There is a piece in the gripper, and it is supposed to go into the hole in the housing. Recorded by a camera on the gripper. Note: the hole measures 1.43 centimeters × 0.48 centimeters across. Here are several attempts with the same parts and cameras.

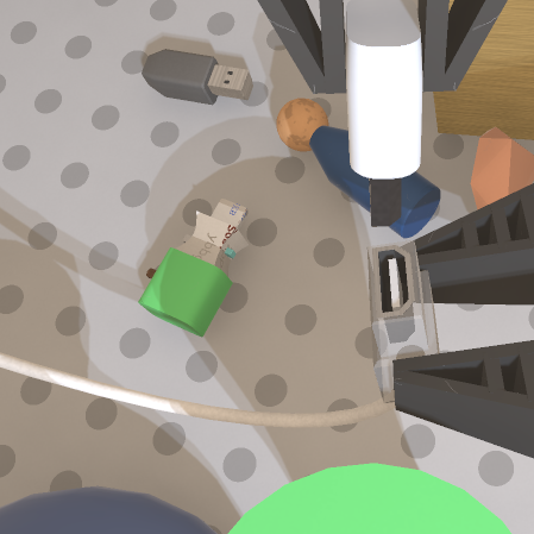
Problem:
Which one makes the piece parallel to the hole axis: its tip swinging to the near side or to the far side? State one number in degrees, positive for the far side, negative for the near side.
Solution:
7
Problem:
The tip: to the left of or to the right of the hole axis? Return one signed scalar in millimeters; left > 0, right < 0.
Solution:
-1
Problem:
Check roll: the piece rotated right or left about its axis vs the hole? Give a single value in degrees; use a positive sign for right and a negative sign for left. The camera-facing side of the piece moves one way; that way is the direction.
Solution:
0
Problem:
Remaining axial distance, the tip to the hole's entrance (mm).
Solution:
21 mm

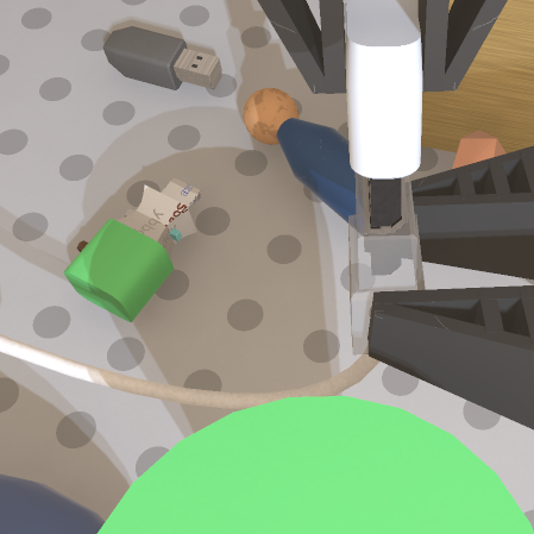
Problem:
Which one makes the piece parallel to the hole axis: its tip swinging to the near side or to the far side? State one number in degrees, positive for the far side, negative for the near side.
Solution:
0
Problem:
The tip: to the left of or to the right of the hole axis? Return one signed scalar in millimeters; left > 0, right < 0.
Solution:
0
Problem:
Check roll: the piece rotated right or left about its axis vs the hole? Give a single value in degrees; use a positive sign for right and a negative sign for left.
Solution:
0
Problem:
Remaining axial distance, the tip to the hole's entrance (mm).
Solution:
0 mm

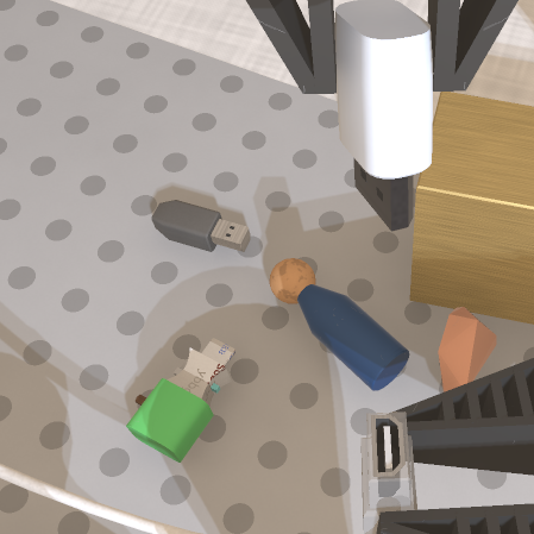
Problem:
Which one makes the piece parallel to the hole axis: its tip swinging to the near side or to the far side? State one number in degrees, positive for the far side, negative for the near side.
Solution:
4
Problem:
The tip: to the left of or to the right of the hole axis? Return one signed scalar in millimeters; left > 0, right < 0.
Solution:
0
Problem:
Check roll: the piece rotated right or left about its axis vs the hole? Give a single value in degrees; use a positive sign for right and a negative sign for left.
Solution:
21
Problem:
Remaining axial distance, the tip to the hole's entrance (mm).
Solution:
65 mm

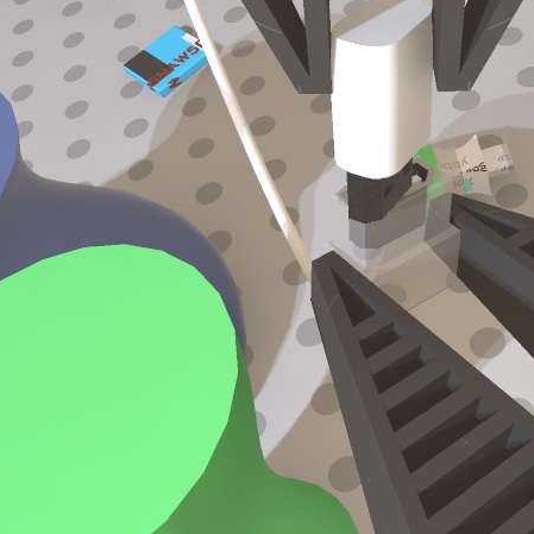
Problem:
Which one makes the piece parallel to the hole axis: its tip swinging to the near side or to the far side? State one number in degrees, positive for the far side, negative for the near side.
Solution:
1
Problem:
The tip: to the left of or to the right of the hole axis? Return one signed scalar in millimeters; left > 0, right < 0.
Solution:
1
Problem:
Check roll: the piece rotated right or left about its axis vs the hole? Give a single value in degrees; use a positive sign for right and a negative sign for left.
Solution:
22
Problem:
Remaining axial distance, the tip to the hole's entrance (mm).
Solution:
1 mm

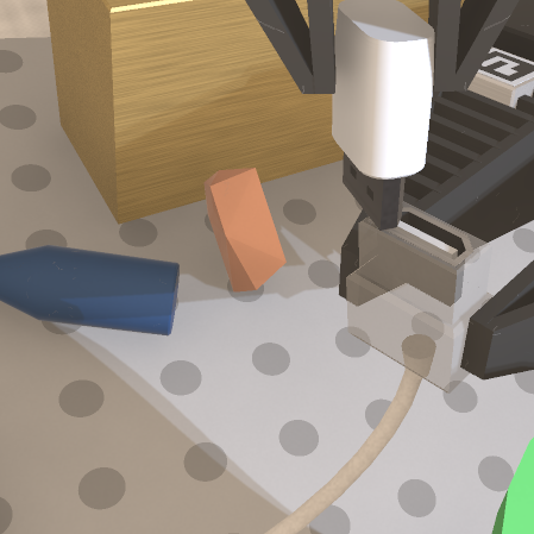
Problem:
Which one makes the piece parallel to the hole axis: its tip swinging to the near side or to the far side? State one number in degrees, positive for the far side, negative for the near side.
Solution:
3
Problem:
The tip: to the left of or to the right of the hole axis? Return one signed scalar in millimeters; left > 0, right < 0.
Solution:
8
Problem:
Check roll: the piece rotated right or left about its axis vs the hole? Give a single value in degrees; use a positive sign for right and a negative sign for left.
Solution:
-25
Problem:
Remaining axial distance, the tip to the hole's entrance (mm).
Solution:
0 mm

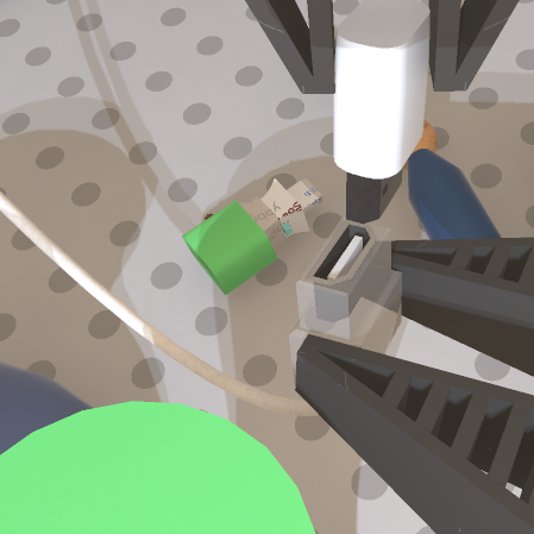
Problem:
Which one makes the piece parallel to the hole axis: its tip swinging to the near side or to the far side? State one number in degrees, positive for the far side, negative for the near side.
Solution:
-1
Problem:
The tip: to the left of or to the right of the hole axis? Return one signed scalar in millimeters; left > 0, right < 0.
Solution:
-5
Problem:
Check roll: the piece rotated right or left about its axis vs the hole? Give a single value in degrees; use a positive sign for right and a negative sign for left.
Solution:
1
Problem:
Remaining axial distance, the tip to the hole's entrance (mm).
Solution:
10 mm

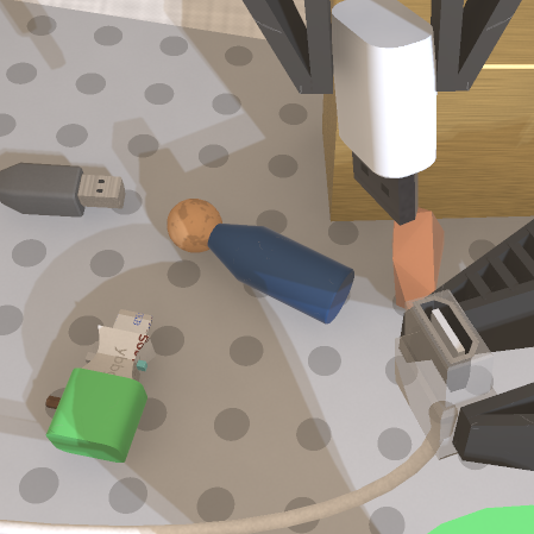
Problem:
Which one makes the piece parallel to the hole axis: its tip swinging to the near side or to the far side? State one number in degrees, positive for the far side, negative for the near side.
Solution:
-1
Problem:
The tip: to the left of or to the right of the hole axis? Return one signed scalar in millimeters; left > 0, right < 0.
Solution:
10
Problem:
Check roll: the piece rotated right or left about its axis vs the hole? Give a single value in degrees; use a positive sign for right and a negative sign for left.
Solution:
8
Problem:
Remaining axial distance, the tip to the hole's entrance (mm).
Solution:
26 mm

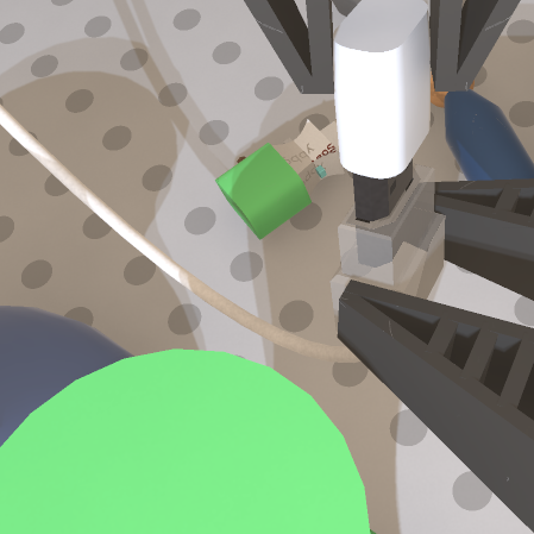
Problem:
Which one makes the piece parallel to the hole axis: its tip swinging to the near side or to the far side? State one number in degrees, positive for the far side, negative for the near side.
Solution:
0
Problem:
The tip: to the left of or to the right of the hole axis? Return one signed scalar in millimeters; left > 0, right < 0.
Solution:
0
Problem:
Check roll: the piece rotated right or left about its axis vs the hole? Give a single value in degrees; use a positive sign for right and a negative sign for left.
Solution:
0
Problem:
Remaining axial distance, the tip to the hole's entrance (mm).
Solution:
0 mm
